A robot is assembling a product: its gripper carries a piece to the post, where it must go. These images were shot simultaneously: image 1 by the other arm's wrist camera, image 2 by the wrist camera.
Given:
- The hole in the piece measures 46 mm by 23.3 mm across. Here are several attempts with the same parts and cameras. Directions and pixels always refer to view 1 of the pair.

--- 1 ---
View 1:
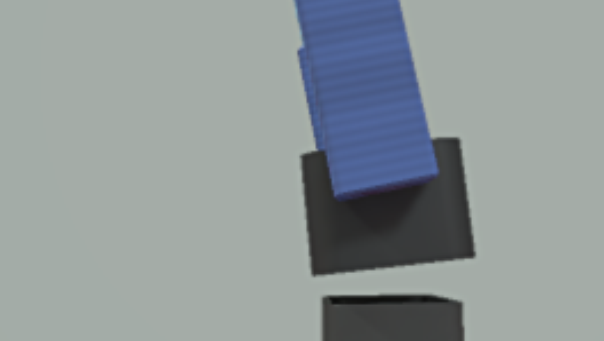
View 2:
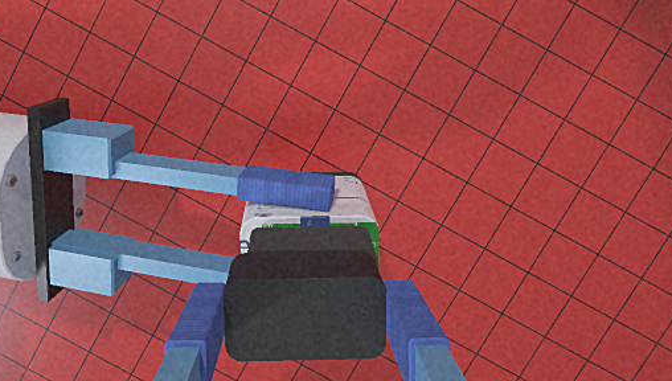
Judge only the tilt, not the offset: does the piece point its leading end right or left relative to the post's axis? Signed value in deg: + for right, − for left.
6
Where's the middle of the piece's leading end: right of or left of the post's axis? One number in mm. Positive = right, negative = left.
0
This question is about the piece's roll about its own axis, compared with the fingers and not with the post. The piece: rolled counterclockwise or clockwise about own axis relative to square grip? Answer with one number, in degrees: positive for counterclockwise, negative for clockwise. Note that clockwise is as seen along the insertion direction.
0
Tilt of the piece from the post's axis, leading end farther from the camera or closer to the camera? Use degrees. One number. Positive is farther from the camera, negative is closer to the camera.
0

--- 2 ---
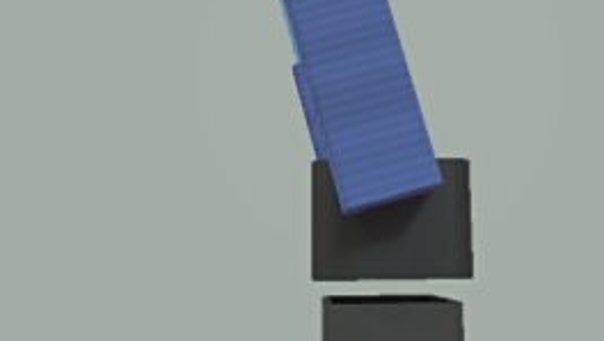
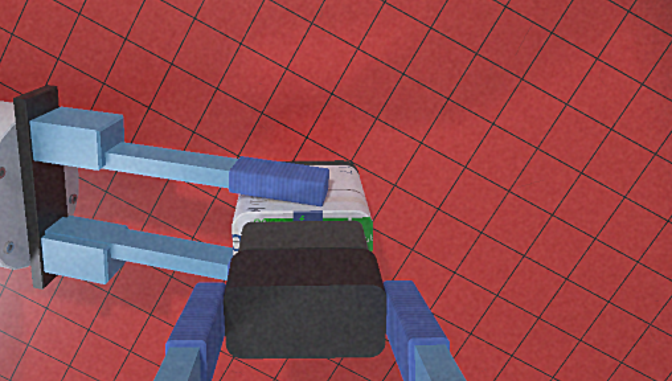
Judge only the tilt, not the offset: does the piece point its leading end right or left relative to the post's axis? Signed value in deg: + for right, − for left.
0
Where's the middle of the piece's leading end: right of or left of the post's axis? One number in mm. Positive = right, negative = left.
0
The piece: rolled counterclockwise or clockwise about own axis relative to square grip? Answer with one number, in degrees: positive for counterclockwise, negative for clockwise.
0
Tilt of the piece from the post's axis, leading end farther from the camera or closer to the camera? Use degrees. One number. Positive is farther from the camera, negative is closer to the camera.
0

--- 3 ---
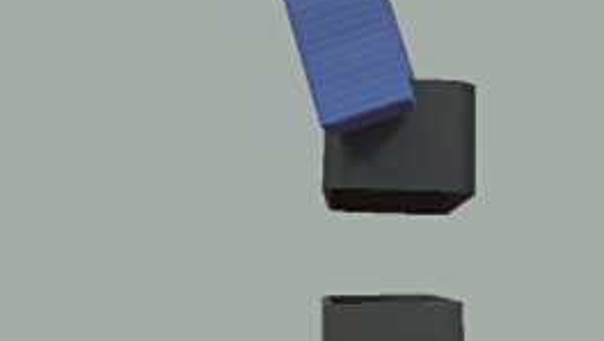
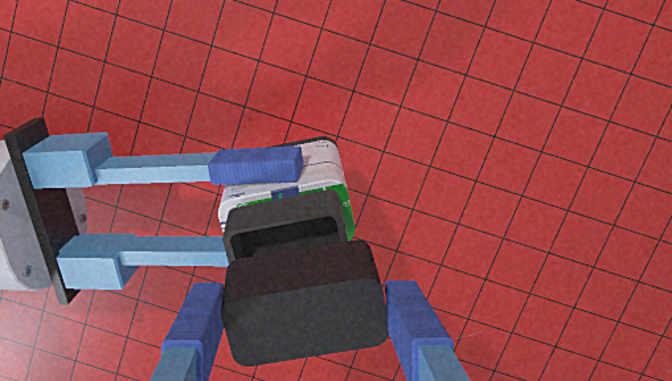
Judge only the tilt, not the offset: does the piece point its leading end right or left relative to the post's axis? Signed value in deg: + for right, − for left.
-3
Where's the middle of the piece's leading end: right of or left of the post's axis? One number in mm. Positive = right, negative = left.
2
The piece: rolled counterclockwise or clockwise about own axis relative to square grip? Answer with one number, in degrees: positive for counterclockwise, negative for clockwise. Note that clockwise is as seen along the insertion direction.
9
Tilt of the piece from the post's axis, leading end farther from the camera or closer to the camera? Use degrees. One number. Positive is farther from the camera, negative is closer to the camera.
-1

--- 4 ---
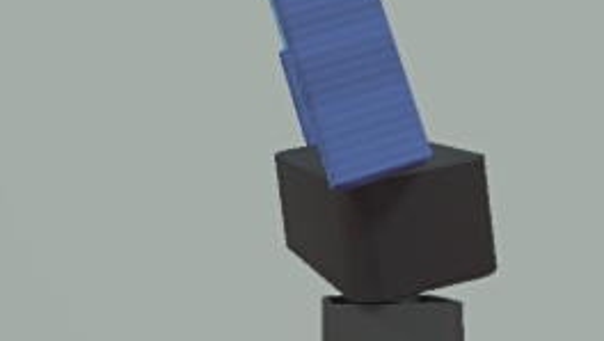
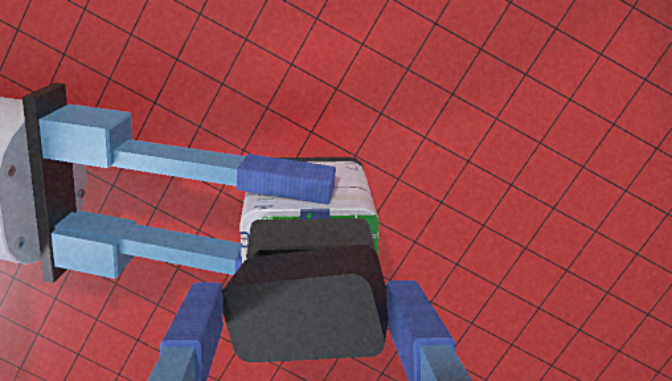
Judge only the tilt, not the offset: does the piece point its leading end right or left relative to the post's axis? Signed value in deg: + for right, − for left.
6
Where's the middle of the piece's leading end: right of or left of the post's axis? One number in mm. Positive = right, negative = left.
0
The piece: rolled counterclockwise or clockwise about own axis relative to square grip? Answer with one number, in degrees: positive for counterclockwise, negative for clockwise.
14
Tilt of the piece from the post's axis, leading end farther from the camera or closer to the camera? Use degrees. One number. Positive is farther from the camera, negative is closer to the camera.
16

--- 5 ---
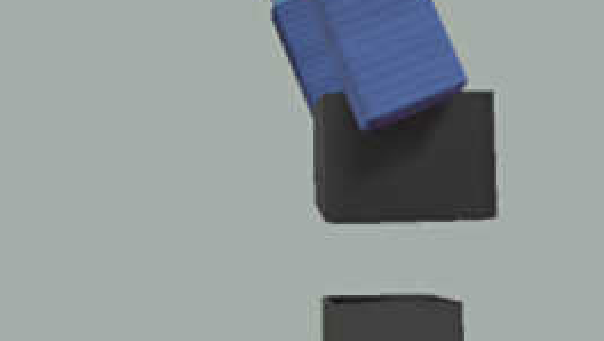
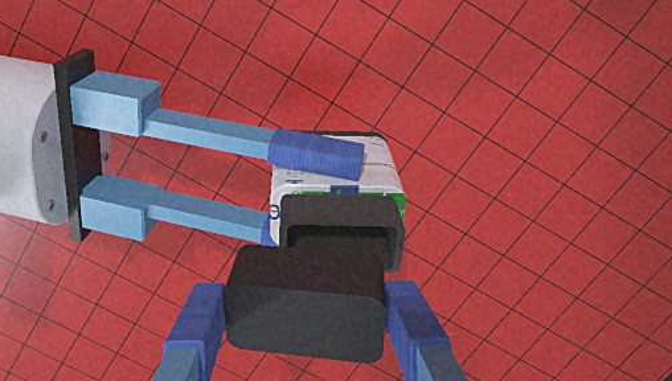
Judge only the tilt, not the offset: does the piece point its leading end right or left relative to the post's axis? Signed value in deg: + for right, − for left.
0
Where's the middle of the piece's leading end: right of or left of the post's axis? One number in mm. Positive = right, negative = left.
2
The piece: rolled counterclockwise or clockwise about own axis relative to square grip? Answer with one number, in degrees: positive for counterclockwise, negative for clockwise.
0
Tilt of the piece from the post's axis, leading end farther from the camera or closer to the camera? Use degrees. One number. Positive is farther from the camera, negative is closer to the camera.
8
